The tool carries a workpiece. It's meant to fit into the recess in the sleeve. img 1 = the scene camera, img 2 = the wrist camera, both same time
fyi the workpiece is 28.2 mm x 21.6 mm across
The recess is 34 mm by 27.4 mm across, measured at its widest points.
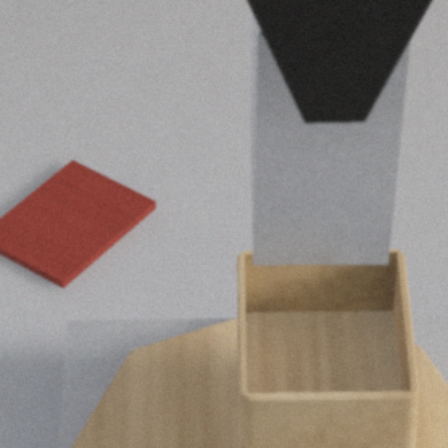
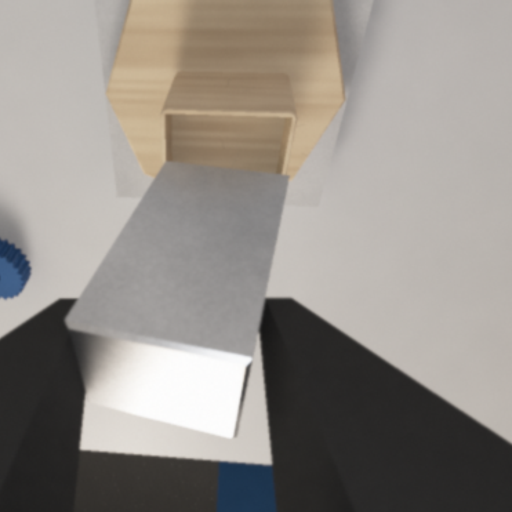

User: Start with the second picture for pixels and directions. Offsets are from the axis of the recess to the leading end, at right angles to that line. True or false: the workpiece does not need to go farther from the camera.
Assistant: False

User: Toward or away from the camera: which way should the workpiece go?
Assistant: Away from the camera
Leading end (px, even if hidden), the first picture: x=317, y=200
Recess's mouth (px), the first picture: x=325, y=320
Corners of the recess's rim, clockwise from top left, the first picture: x=244, y=253, x=397, y=251, x=411, y=391, x=247, y=393
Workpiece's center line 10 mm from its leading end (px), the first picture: x=319, y=161
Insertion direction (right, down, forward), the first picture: [0.01, 0.77, 0.64]
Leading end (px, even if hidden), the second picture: x=223, y=208
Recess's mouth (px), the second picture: x=223, y=165
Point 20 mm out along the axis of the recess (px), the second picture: x=220, y=200
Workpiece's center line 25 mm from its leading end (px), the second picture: x=198, y=272
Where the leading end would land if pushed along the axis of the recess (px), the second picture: x=227, y=159
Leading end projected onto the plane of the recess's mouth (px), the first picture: x=314, y=316
